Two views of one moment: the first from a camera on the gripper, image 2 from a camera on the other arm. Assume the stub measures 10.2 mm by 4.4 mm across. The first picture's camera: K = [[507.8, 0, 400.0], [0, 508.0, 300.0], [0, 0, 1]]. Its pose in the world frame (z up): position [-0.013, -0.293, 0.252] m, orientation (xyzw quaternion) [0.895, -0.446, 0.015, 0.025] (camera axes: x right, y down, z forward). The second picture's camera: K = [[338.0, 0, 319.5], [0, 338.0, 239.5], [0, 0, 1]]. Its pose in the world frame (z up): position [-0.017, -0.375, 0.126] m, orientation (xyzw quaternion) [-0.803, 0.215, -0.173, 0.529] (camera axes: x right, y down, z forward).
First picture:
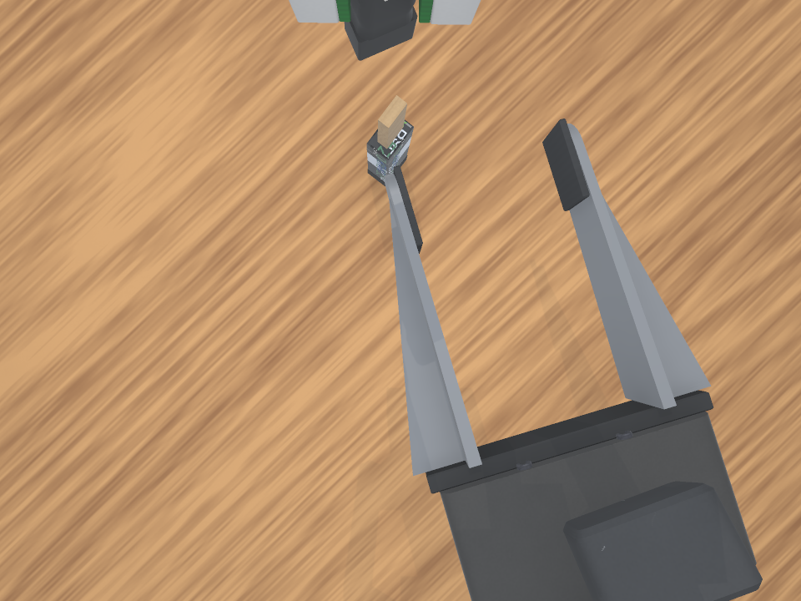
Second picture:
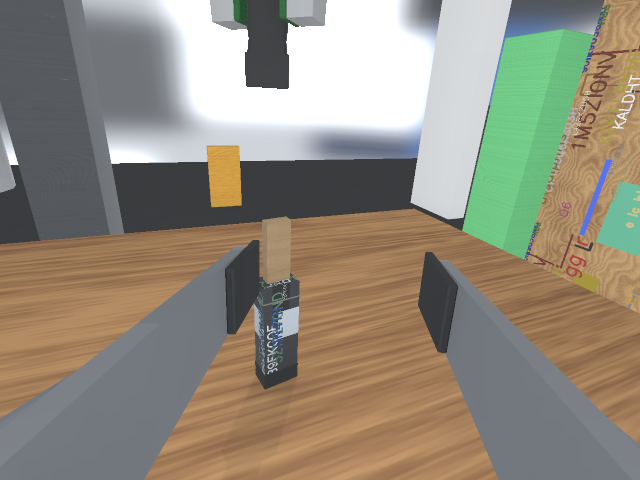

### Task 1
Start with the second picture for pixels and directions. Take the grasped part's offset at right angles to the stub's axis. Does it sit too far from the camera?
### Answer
Yes.

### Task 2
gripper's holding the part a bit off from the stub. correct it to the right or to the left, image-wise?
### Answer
to the right

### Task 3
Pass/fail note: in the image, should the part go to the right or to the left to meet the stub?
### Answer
To the right

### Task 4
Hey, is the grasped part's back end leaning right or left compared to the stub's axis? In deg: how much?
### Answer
0.3° right

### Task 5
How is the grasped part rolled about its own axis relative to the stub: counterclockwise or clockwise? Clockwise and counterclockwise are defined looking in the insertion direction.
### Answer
clockwise

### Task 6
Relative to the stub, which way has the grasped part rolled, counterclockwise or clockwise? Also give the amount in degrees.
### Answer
28.5° clockwise

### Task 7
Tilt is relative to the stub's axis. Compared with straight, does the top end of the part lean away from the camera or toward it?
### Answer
toward

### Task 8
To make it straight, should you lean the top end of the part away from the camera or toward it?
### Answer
away
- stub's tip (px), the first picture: (392, 111)
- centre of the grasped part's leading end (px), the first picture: (378, 33)
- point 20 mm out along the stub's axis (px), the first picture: (395, 88)
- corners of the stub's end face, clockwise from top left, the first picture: (396, 95), (407, 103), (388, 128), (377, 119)
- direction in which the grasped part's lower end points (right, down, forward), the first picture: [-0.08, -0.08, 0.99]
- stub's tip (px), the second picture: (276, 219)
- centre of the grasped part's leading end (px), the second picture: (267, 87)
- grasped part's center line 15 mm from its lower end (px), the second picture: (267, 37)
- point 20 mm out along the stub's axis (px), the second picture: (276, 167)
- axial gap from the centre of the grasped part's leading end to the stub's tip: 46 mm
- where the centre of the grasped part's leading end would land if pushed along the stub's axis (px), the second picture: (268, 216)
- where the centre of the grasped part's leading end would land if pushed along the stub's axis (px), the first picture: (377, 103)
